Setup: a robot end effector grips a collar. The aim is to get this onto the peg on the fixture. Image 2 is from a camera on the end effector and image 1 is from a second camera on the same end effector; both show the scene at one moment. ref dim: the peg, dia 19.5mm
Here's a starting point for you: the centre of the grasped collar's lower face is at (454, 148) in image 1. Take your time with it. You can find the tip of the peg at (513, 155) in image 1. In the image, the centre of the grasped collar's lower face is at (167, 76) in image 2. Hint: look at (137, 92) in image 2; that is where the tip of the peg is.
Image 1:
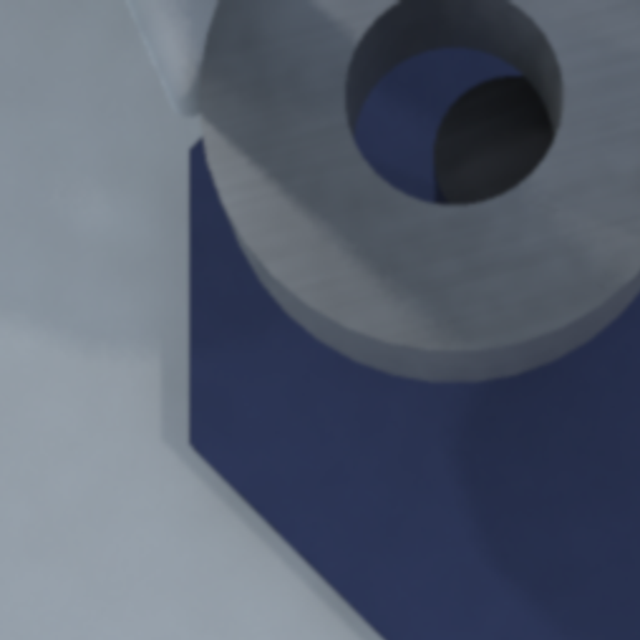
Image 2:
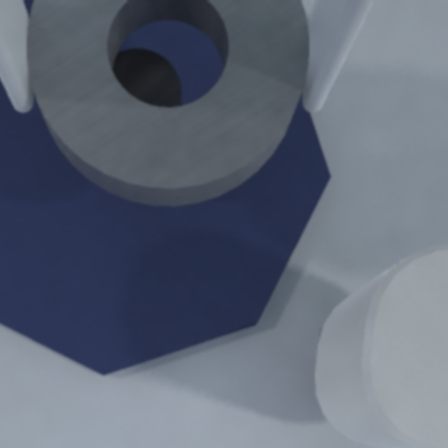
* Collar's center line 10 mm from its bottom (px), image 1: (454, 98)
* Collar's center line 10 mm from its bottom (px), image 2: (167, 47)
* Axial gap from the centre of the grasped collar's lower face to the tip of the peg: 1.9 mm
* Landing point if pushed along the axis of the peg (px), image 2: (167, 81)
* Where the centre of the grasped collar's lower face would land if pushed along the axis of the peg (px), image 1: (454, 157)
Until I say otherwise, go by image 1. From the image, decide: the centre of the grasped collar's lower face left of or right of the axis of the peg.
Left
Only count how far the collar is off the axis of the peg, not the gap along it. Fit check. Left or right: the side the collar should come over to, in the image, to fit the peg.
Right
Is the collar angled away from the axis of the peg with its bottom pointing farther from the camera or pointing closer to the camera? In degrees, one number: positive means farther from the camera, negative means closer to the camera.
0
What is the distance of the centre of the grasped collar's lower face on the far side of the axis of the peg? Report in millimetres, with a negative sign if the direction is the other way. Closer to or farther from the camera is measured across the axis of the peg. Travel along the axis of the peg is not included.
-0.6
